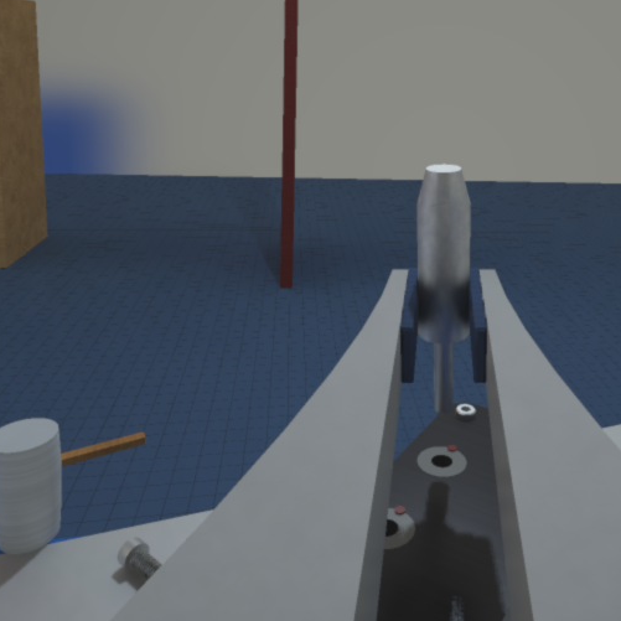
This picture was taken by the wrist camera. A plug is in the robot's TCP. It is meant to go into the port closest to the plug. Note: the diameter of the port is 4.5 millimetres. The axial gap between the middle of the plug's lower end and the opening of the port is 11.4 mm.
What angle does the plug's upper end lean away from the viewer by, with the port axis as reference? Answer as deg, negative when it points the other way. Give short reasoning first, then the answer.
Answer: If it were straight, the plug would be seen about 60° from end-on
It's seen about 57° from end-on
Its upper end leans 60 - 57 = 3° toward the viewer, so its tip points away from the viewer
So: -3
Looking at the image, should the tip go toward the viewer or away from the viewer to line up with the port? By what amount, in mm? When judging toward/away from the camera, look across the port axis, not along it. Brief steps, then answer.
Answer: Tip at (443, 410), port at (441, 461)
Gap along the axis ≈ 11.4 mm
Pushed straight in, it lands at (440, 459)
Its miss has a component of 1.5 px away from the viewer
Scale that way ≈ 2.85 px/mm
Offset = 1.5 / 2.85 = 0.5 mm
So: 0.5 mm toward
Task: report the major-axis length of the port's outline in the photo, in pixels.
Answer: 21
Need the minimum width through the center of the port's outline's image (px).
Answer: 13
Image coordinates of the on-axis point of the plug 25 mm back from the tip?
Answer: (443, 299)
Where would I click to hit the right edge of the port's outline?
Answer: (452, 462)
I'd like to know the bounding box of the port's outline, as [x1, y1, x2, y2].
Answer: [431, 454, 452, 467]
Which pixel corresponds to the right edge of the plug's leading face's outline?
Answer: (450, 410)
